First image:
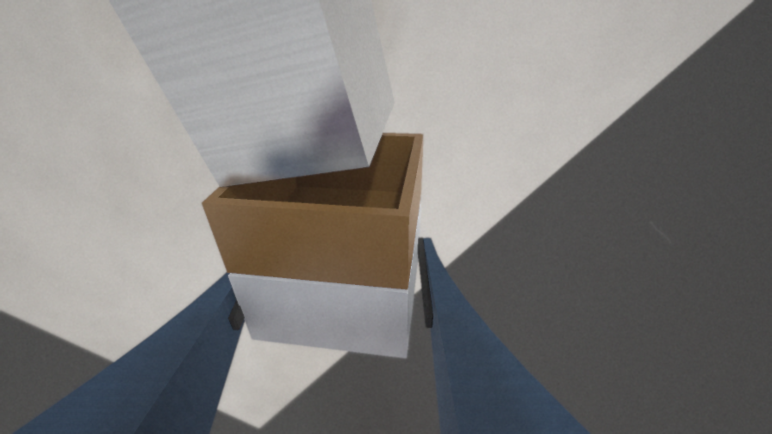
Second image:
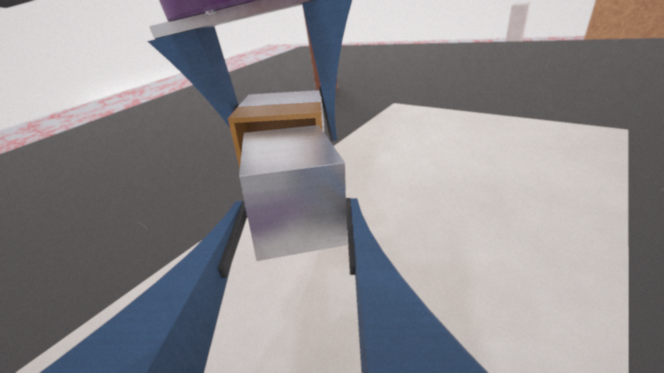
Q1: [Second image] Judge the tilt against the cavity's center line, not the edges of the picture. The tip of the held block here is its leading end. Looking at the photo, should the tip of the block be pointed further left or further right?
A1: It should be pointed further right.
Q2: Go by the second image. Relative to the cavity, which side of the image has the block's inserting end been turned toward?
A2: Left
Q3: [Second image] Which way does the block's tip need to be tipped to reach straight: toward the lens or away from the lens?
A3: Toward the lens, by 7°.
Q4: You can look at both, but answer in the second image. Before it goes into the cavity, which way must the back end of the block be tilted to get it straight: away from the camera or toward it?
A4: The back end must be tilted 7° away from the camera.
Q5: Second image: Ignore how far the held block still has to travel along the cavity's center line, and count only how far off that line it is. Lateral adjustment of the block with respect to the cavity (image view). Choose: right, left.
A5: Left
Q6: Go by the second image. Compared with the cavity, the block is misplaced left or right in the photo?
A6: Right
